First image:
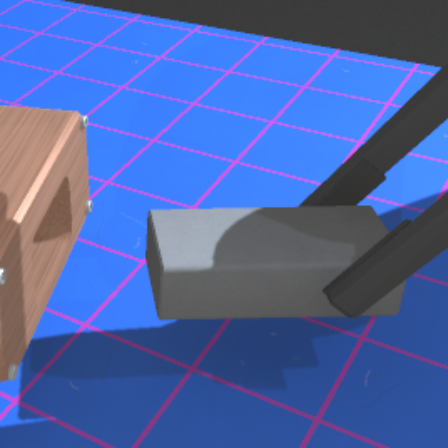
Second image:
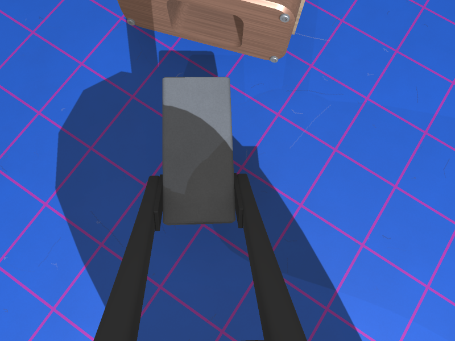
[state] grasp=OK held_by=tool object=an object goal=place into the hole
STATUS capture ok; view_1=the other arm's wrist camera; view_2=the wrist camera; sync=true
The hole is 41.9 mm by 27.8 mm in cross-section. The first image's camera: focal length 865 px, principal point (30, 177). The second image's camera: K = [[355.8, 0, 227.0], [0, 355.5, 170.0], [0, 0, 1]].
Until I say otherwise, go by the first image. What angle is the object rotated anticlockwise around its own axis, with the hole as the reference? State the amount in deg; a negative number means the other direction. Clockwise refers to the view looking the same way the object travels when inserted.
-4
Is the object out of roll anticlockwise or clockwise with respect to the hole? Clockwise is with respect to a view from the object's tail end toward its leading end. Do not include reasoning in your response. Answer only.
Clockwise
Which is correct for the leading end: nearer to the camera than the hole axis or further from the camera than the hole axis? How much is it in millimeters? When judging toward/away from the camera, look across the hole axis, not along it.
8.0 mm further
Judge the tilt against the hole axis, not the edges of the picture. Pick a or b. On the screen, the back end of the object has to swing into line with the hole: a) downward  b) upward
a
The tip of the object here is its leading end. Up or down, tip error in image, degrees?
Down 8°
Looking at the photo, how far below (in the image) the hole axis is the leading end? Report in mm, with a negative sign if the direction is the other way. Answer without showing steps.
3.4
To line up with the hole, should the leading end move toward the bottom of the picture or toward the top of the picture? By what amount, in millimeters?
3.4 mm up
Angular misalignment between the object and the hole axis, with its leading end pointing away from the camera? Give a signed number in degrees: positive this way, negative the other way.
-17
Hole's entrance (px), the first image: (53, 239)
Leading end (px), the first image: (152, 263)
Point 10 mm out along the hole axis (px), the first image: (83, 243)
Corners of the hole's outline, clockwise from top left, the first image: (68, 170), (73, 236), (37, 314), (29, 243)
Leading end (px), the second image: (196, 84)
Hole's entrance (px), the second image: (205, 25)
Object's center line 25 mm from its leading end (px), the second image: (197, 129)
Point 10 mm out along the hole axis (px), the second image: (200, 40)
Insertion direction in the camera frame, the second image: [0.28, -0.93, 0.24]
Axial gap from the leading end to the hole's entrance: 31.8 mm
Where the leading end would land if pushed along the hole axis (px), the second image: (213, 35)
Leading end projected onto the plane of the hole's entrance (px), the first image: (58, 250)
